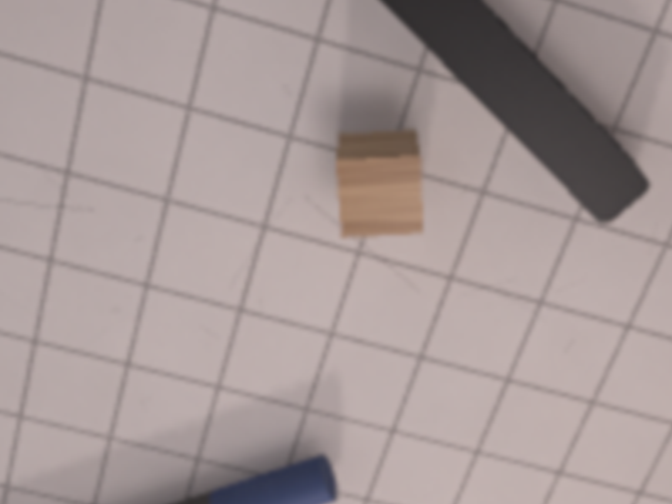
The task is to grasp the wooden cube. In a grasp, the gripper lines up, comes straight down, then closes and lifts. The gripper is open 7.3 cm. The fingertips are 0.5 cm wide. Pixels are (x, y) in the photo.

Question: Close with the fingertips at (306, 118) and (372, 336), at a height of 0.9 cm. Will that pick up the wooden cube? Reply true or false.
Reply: false
